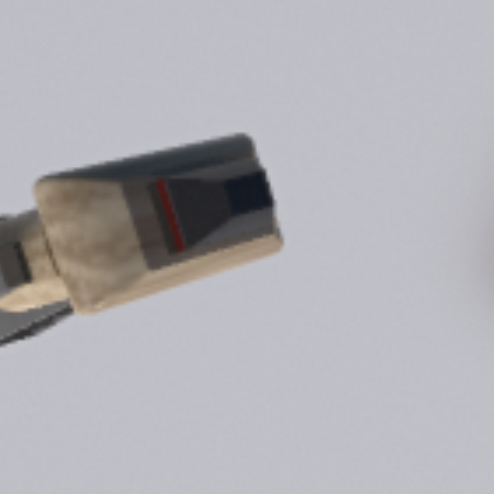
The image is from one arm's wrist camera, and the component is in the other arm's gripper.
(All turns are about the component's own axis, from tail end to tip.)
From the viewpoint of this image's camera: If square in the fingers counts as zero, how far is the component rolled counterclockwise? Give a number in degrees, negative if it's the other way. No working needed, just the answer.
1
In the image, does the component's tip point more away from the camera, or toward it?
Toward
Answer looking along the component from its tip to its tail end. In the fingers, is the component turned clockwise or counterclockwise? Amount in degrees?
1° counterclockwise
